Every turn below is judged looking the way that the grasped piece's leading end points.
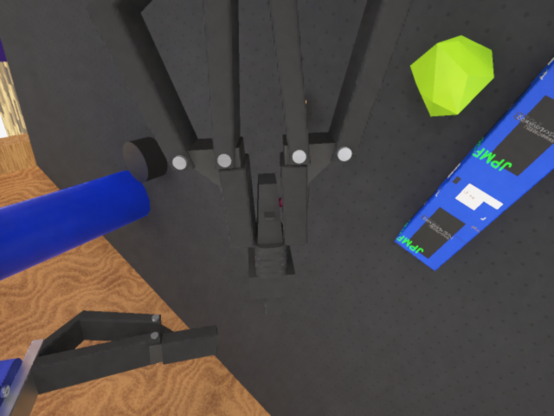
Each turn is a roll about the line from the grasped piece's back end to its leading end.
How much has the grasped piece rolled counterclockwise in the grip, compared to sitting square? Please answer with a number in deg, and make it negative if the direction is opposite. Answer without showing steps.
5
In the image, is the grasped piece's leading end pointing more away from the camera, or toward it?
away
